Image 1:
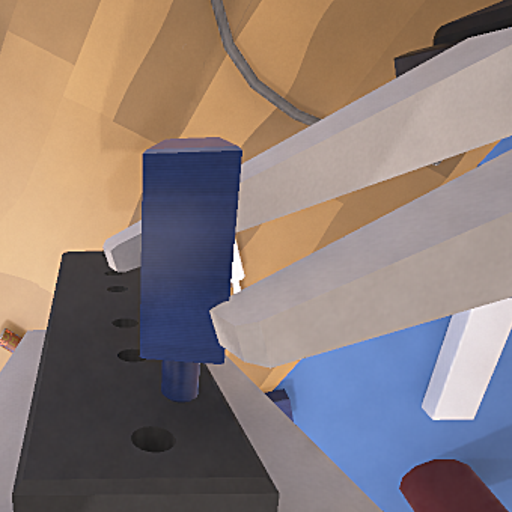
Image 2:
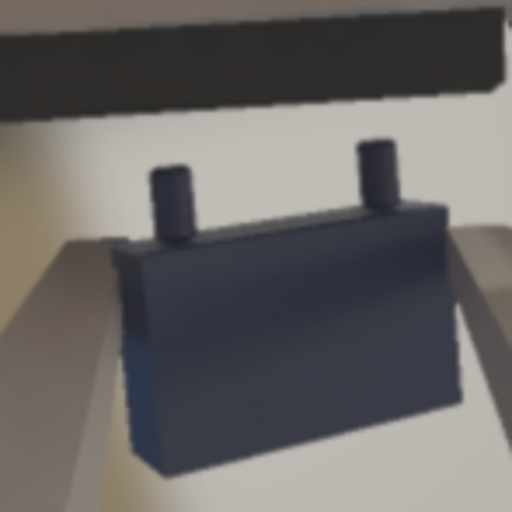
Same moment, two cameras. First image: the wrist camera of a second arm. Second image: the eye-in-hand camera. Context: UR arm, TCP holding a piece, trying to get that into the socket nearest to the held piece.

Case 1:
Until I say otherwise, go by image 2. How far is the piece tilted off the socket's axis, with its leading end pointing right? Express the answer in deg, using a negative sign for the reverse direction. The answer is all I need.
-2
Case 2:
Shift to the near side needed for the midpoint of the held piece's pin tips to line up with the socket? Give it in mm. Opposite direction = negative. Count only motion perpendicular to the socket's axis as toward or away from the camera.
-7.3
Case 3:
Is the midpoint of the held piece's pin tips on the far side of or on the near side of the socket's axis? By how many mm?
7.3 mm to the near side
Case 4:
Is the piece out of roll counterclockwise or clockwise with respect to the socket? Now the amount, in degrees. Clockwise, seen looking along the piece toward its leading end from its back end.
12 deg clockwise
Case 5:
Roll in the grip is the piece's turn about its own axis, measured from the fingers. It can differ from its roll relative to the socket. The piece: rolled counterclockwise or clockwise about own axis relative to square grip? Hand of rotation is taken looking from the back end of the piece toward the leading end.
Clockwise
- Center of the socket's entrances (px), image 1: (141, 390)
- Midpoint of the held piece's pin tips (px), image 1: (181, 352)
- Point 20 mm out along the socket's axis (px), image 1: (141, 270)
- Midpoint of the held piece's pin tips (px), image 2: (276, 151)
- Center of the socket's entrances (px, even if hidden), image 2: (280, 103)
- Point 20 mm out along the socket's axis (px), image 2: (288, 267)
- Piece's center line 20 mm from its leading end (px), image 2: (292, 324)
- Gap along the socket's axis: 5.3 mm
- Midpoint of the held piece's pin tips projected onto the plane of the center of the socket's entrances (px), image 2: (274, 105)
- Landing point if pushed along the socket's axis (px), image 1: (180, 381)
